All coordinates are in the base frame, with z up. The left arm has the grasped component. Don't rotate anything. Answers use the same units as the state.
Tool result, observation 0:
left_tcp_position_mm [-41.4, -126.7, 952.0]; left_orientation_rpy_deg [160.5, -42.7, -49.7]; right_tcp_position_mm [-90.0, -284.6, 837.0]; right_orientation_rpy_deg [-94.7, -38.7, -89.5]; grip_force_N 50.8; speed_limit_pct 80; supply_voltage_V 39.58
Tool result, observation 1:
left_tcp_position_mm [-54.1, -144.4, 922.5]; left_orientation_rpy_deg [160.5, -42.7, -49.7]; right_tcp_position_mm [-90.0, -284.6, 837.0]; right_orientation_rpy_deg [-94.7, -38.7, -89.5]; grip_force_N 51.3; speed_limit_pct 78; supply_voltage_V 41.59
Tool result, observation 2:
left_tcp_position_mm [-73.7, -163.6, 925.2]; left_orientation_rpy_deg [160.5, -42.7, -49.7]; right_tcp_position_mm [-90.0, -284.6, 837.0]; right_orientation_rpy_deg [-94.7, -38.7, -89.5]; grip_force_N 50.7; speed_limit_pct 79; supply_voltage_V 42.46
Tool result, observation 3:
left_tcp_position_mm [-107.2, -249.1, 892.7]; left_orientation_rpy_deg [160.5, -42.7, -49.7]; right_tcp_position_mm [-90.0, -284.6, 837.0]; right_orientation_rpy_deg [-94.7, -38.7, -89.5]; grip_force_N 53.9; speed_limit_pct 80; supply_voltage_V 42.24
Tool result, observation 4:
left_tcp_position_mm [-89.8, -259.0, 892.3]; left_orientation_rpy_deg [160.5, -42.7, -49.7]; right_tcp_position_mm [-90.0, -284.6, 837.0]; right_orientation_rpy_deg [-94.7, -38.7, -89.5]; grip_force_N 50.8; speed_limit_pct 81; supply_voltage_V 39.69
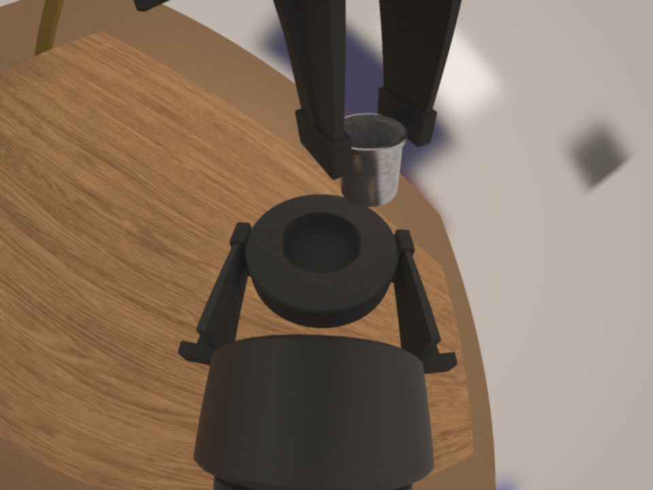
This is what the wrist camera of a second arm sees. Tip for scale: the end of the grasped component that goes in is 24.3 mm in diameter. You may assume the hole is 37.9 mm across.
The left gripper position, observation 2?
[-73.7, -163.6, 925.2]

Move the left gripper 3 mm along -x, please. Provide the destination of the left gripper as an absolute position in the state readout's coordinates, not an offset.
[-92.8, -259.0, 892.3]
